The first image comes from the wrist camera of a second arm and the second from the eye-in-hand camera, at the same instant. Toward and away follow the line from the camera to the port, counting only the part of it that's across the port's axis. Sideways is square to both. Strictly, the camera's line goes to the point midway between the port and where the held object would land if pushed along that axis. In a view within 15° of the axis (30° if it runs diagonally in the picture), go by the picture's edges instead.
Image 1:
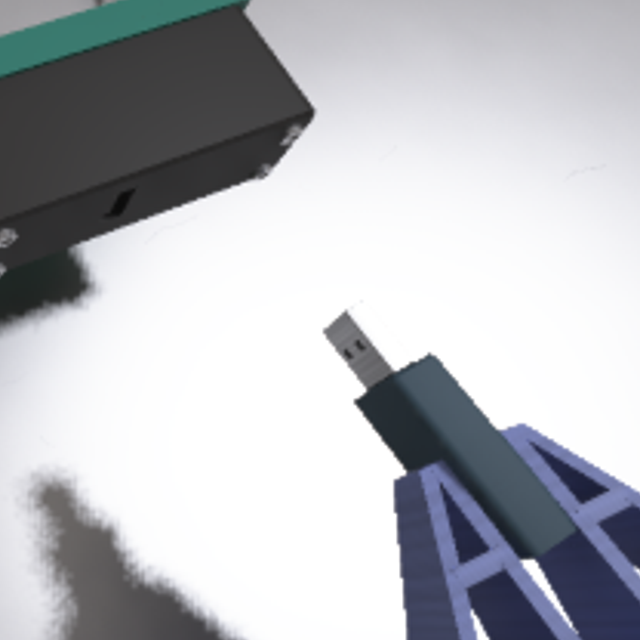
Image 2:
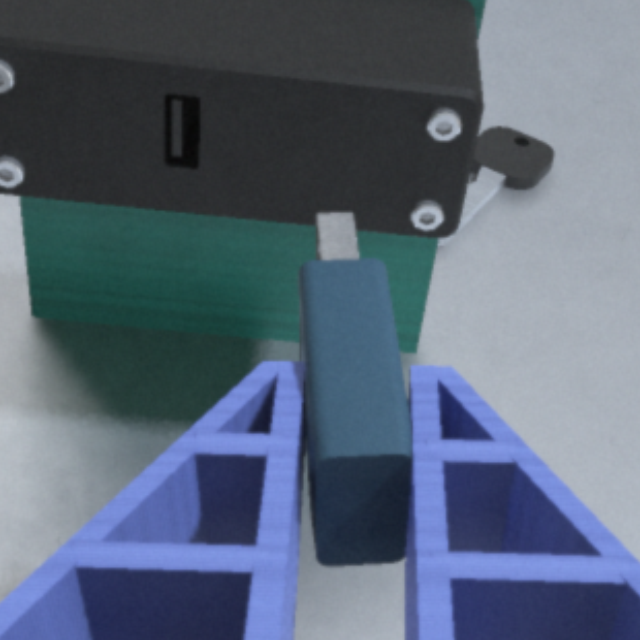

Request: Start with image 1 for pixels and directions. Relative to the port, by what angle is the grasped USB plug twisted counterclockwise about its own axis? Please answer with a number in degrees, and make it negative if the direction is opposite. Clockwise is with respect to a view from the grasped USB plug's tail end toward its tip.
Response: 5

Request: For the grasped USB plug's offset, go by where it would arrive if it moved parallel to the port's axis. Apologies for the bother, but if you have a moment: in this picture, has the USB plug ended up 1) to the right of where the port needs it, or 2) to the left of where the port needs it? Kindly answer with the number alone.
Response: 1

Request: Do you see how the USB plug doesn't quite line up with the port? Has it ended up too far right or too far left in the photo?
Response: It's ended up too far right.

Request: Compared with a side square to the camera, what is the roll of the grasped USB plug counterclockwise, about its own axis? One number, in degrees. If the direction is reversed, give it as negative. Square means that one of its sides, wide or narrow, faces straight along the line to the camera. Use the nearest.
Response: -28
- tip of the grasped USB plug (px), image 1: (341, 315)
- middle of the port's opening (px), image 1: (117, 205)
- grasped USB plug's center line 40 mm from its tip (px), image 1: (520, 539)
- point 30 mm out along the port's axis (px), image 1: (196, 346)
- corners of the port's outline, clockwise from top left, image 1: (113, 195), (137, 186), (121, 215), (99, 223)
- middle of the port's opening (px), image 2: (182, 132)
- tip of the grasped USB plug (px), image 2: (334, 251)
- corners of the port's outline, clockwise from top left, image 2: (164, 93), (200, 96), (199, 169), (164, 166)
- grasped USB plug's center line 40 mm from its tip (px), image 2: (362, 501)
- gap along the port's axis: 35.9 mm
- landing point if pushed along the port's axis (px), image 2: (343, 94)
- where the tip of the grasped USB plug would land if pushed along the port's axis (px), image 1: (231, 147)

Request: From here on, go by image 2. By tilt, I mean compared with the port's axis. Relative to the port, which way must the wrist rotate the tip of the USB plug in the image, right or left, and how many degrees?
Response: Right, 6 degrees
